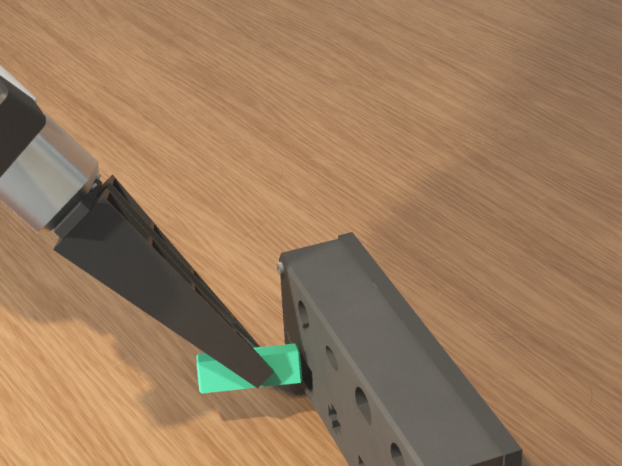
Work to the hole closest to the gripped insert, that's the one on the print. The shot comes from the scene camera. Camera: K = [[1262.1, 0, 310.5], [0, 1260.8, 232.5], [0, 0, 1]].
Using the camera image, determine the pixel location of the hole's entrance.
(306, 375)

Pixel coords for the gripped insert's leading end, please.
(299, 362)

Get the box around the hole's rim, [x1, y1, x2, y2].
[300, 353, 313, 397]

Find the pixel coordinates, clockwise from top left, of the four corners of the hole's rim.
(300, 353), (312, 371), (313, 397), (301, 378)

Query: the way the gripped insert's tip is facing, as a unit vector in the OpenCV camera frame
[0.99, -0.10, 0.09]

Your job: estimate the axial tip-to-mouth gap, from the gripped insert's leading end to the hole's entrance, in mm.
2.4 mm

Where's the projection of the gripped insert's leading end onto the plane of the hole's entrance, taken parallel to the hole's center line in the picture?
(304, 361)

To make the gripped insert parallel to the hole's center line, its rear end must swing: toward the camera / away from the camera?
toward

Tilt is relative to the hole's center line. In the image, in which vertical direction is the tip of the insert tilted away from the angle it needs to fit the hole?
Down

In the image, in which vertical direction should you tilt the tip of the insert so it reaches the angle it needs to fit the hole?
Up

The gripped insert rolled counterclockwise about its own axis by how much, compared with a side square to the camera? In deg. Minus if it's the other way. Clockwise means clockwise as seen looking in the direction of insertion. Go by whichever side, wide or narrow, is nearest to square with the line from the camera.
-16

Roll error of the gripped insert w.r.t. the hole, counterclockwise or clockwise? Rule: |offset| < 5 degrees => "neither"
counterclockwise

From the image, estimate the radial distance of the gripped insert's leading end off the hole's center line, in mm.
7.2 mm
